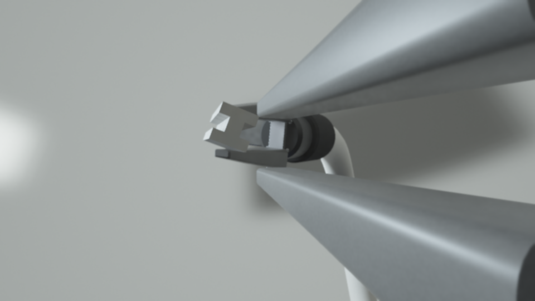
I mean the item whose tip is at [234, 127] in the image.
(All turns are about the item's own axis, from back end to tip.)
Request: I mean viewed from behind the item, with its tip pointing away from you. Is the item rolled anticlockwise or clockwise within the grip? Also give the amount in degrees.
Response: 16.5° anticlockwise
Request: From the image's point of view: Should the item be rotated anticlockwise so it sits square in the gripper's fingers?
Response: yes
